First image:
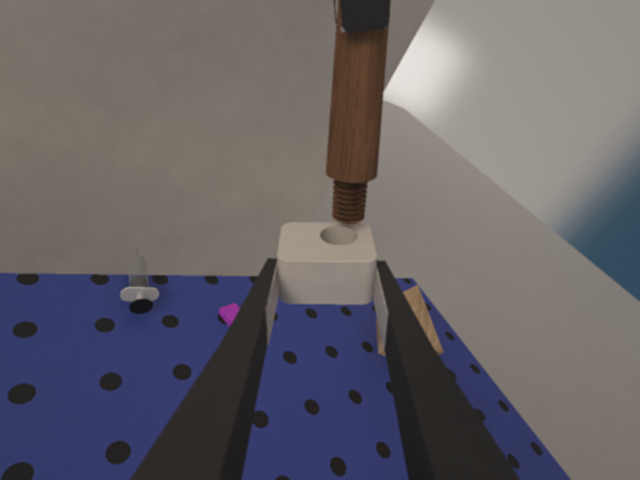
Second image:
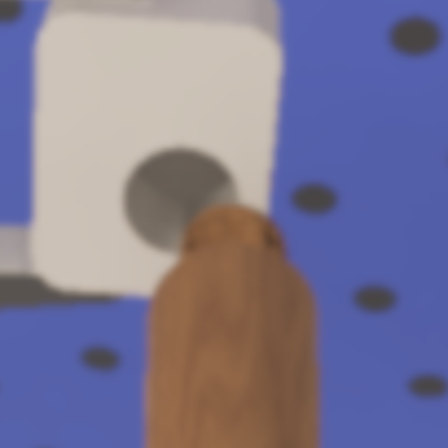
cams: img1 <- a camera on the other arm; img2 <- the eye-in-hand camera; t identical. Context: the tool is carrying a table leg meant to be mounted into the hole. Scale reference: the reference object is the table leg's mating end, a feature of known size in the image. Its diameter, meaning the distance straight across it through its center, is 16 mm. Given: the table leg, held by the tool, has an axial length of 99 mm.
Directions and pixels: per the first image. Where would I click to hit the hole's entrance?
(338, 235)
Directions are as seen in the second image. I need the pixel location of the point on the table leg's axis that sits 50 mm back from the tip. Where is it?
(232, 425)
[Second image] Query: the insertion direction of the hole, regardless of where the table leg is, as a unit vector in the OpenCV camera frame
[0.02, -0.51, 0.86]
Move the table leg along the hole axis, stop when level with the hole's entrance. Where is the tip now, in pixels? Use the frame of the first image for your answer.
(347, 227)
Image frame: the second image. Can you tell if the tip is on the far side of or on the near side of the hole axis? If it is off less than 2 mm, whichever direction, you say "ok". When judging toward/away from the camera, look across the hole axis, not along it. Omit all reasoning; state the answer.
Far side
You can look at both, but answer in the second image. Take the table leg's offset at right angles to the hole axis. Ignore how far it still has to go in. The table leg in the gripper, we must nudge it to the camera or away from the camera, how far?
To the camera, 4.8 mm.
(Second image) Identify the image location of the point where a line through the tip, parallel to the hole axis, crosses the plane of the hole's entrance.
(233, 234)
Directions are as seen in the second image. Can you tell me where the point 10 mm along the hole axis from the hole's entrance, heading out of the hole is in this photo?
(178, 229)
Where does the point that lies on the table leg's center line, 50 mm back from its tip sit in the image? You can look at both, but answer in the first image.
(356, 108)
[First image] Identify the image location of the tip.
(348, 216)
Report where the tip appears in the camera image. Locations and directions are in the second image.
(233, 250)
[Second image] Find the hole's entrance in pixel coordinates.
(181, 202)
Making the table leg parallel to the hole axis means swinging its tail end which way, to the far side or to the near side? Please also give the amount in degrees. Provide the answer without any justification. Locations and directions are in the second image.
Near side, 1°
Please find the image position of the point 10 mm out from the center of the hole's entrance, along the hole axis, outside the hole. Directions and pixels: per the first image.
(339, 216)
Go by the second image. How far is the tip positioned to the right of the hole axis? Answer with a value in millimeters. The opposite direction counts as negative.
8.0
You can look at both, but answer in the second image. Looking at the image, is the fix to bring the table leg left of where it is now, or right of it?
The fix is to bring it left.
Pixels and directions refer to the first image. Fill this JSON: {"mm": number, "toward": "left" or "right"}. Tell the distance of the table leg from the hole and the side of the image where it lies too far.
{"mm": 3.9, "toward": "right"}
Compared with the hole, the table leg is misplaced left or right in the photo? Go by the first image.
Right
